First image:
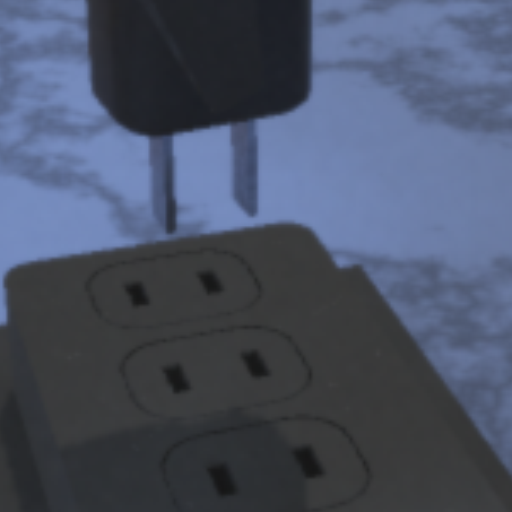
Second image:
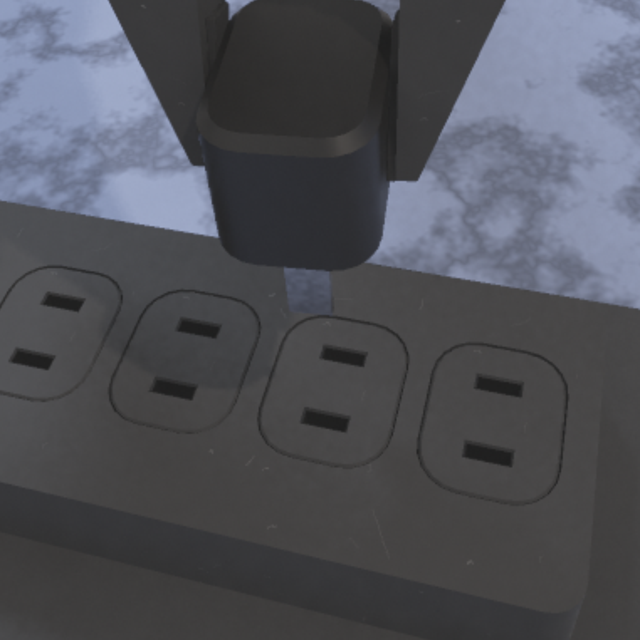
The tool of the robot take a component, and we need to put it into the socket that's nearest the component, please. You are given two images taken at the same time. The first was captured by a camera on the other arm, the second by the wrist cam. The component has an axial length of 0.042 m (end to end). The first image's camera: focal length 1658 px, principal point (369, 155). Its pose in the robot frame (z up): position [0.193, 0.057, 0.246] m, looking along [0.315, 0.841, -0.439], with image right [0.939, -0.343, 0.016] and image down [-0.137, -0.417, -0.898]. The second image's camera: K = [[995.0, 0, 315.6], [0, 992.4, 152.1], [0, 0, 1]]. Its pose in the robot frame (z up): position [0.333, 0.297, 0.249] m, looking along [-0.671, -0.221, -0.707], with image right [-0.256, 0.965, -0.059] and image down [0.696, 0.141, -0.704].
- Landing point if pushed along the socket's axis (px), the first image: (210, 377)
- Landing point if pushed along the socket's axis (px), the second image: (327, 378)
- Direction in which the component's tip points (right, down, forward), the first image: [-0.02, 0.90, 0.44]
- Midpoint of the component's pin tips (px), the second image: (318, 276)
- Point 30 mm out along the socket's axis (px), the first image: (211, 200)
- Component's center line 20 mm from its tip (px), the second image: (310, 185)
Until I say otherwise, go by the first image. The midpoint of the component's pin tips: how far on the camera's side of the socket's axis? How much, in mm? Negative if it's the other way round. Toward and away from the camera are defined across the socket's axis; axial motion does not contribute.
1.8
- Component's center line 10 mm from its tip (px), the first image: (203, 155)
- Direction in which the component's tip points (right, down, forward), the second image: [0.06, 0.70, 0.71]
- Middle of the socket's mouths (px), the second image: (334, 386)
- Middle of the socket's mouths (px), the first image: (216, 370)
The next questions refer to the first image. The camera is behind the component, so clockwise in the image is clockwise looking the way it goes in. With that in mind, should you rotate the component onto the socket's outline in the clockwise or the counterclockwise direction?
Rotate it in the clockwise direction.
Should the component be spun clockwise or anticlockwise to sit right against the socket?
clockwise
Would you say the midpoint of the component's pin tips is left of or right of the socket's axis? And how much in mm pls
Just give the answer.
Left, 0.9 mm
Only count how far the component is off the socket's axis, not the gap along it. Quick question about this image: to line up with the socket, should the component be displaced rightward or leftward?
It should be displaced rightward.
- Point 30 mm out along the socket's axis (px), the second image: (325, 277)
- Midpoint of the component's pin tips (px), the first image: (205, 216)
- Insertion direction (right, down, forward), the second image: [0.06, 0.70, 0.71]
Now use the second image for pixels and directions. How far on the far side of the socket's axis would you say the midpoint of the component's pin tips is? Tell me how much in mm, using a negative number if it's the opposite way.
1.7
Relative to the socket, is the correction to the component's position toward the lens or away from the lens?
Toward the lens
